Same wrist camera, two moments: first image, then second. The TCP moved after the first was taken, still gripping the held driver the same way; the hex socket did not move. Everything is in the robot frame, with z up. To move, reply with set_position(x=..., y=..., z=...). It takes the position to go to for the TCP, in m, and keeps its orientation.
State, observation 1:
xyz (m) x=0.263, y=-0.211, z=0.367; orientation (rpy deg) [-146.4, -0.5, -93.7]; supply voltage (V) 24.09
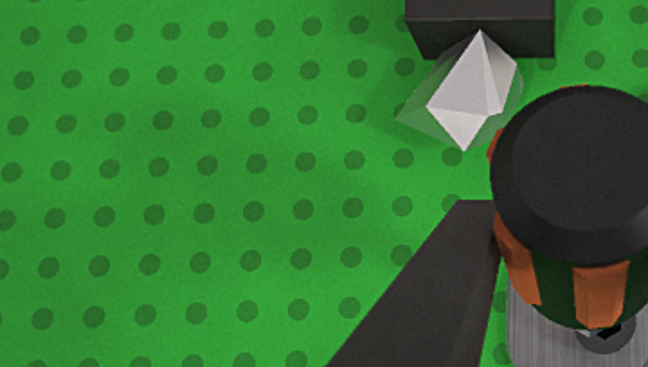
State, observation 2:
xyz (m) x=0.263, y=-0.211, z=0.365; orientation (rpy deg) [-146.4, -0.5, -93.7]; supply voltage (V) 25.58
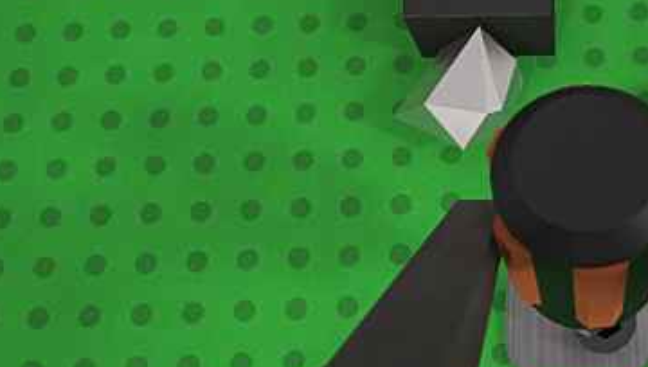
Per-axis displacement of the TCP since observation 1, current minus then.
x=0.000, y=0.000, z=-0.002

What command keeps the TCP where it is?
set_position(x=0.263, y=-0.211, z=0.365)
